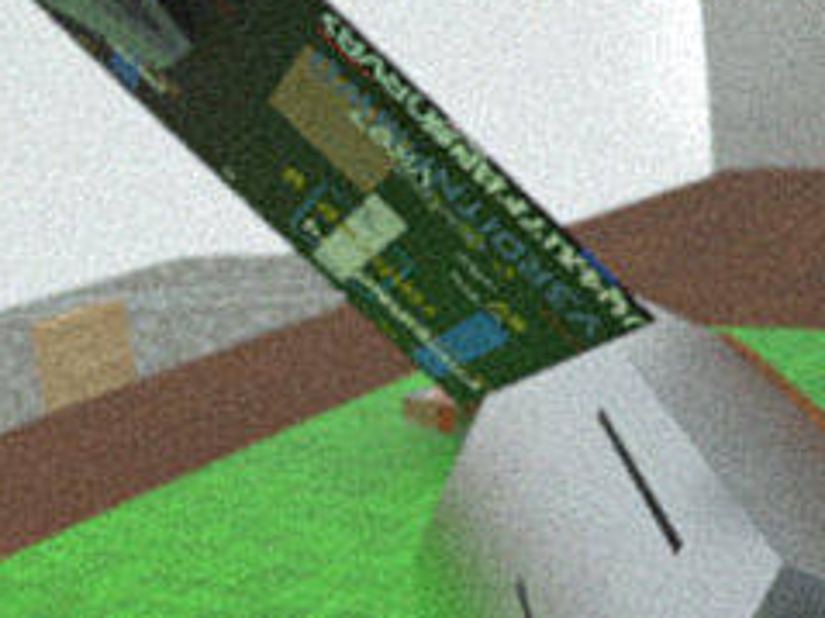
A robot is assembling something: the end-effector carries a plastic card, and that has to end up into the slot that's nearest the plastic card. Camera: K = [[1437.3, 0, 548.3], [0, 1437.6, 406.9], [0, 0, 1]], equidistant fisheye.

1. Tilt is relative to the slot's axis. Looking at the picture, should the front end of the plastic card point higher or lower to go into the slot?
higher
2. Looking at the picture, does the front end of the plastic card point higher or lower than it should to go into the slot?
lower
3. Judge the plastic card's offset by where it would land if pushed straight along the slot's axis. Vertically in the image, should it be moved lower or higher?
Lower
